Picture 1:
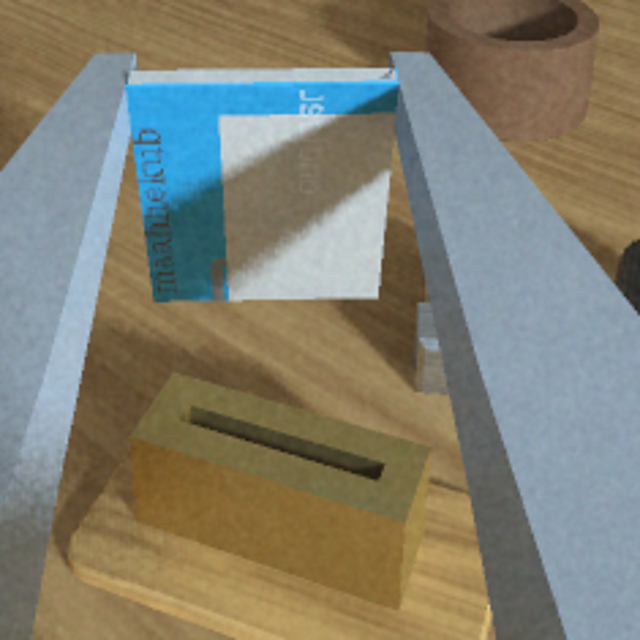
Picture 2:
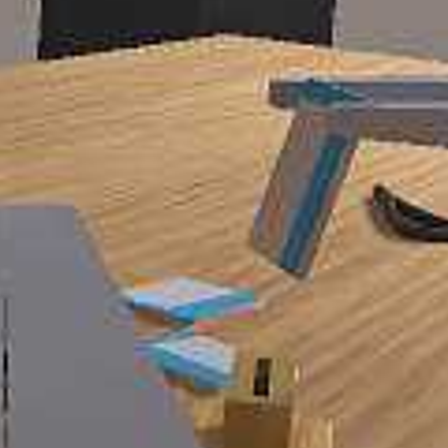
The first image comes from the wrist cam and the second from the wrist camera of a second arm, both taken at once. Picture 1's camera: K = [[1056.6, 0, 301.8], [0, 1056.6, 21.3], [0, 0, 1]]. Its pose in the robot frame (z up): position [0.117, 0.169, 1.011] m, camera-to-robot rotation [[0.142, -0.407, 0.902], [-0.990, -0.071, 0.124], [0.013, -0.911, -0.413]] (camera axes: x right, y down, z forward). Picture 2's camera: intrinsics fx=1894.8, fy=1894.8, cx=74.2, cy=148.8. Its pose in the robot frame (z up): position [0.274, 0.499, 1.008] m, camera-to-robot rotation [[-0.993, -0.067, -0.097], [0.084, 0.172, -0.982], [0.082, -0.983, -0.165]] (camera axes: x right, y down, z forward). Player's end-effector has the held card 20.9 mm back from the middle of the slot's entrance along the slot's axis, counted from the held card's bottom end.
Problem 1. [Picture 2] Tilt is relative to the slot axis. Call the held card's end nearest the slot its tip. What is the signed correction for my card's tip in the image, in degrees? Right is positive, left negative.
15°
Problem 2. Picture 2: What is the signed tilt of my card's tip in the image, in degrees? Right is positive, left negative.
-15°
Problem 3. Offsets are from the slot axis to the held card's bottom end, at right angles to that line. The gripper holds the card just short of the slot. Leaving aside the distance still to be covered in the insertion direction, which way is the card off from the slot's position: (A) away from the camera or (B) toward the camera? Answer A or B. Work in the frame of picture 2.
B
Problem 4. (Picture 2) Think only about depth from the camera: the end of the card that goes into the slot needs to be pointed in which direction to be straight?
Away from the camera
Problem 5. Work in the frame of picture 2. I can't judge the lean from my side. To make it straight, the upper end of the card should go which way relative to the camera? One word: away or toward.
toward
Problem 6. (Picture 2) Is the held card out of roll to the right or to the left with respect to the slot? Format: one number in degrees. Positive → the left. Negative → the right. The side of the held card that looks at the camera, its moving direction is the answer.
-23
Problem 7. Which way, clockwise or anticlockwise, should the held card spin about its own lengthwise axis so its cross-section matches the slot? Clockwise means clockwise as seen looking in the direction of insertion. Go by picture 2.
clockwise
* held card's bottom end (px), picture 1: (266, 292)
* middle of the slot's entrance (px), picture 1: (280, 441)
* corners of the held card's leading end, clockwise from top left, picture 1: (155, 286), (376, 282), (377, 298), (153, 303)
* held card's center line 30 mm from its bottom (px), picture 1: (263, 91)
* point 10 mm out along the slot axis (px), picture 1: (280, 374)
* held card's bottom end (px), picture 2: (274, 262)
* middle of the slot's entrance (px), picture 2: (262, 376)
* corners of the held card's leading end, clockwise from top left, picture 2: (245, 244), (255, 247), (305, 282), (294, 278)
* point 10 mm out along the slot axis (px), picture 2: (267, 321)
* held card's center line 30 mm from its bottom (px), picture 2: (335, 99)
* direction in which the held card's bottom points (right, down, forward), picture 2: [-0.34, 0.93, 0.10]
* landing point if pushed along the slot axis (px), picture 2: (262, 379)
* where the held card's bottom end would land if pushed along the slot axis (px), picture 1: (266, 437)
